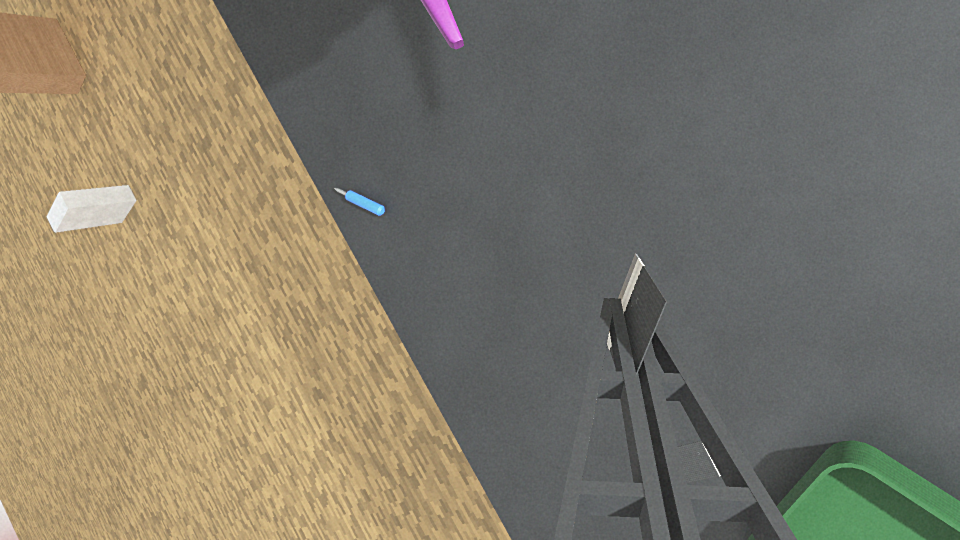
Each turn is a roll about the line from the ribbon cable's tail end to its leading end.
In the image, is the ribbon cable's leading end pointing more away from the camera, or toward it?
away
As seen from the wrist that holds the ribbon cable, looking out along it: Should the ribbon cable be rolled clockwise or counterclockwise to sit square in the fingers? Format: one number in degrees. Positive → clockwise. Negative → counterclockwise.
-14.6
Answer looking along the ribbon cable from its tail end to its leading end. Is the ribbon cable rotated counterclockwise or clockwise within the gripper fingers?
clockwise
